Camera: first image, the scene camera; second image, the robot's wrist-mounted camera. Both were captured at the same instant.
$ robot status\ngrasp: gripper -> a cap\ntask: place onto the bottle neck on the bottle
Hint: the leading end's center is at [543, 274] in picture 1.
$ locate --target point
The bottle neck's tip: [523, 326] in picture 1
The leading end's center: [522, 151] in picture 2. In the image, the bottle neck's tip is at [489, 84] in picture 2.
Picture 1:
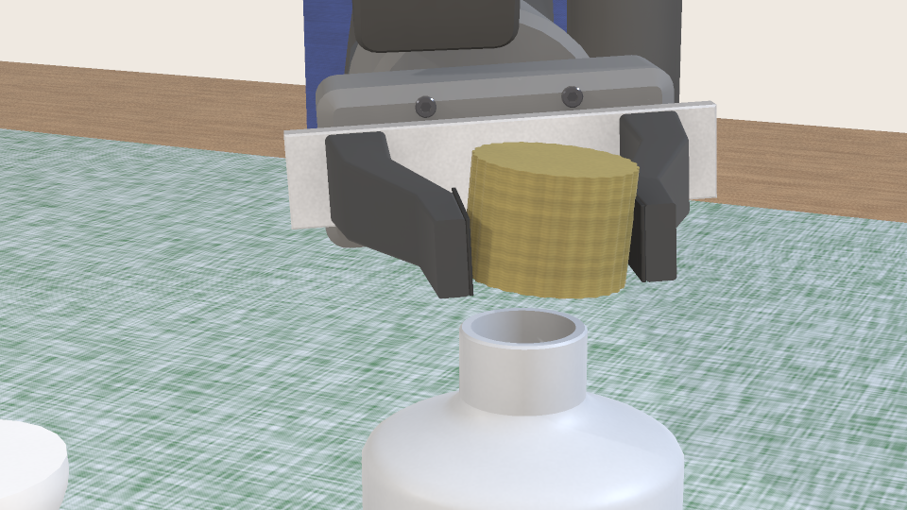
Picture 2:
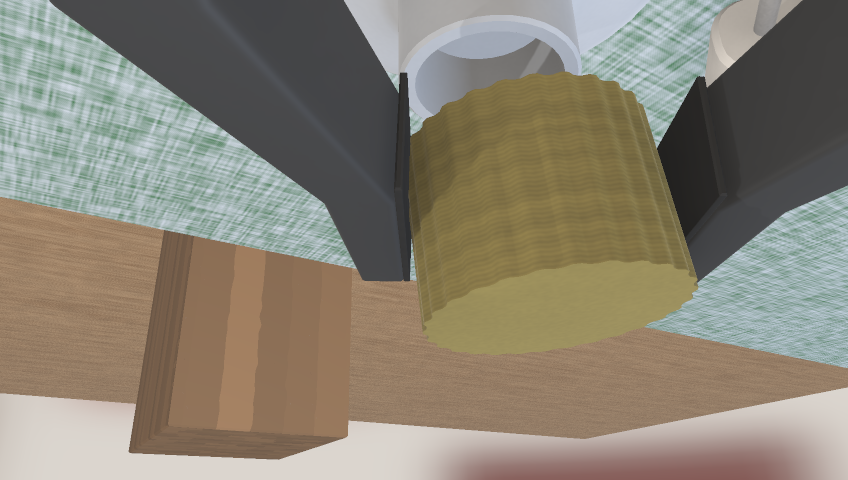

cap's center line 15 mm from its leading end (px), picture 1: [551, 198]
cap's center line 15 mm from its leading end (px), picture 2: [544, 256]
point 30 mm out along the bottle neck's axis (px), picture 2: [506, 291]
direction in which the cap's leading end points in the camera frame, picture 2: [-0.11, -0.90, 0.42]
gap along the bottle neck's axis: 10.5 mm
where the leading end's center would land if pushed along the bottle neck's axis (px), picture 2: [516, 86]
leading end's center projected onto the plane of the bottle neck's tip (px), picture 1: [542, 326]
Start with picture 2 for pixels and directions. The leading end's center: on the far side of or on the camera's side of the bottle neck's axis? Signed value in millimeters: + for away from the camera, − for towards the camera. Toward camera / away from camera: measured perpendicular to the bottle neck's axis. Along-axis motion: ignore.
1.2
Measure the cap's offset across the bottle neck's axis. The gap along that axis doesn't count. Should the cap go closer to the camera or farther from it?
Closer
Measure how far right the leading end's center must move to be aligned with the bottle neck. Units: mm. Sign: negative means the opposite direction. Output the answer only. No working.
-3.6
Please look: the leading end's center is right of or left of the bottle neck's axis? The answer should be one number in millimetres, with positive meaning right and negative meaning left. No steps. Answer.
3.6
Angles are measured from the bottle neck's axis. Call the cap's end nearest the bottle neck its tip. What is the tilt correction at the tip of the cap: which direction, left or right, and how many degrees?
Right, 5°
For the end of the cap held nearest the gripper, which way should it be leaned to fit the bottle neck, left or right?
left
